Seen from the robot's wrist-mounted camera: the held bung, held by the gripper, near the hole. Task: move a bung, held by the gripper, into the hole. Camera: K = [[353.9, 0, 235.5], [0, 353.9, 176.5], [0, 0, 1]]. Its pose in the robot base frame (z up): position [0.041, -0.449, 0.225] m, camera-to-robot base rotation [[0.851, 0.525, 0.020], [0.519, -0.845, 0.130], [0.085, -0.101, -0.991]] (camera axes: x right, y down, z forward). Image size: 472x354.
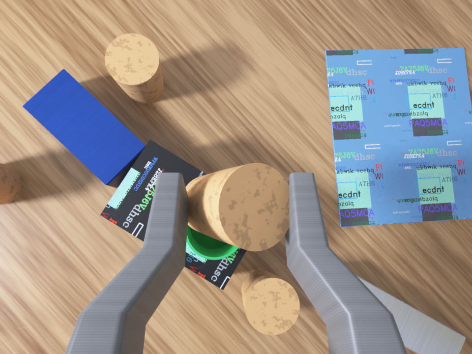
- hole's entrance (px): (214, 228)
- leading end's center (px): (207, 204)
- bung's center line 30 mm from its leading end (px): (243, 205)
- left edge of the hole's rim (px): (186, 229)
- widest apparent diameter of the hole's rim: 56 px
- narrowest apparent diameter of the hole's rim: 55 px
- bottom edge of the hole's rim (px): (214, 257)
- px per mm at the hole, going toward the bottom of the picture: 2.1
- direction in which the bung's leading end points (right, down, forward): [-0.48, 0.04, 0.87]
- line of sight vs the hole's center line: 3°
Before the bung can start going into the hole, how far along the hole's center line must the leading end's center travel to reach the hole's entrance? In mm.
Unclear from nearly end-on: about 13 to 32 mm. A side view would help.
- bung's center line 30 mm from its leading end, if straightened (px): (207, 201)
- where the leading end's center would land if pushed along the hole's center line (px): (207, 205)
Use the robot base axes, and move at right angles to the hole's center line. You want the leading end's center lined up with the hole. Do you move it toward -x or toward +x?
+x
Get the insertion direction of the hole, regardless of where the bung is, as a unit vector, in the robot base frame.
[0.00, 0.00, -1.00]
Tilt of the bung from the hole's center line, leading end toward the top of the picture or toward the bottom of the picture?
up
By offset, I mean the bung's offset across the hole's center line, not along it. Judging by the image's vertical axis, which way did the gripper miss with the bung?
Up
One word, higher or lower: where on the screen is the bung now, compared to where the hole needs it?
higher
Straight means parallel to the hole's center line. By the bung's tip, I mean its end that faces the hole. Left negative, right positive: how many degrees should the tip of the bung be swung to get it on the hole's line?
24°
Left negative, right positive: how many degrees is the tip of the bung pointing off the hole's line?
-24°
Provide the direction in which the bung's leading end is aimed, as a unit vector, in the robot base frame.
[-0.37, -0.17, -0.91]
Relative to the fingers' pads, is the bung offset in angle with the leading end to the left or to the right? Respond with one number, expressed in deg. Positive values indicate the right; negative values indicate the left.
-29
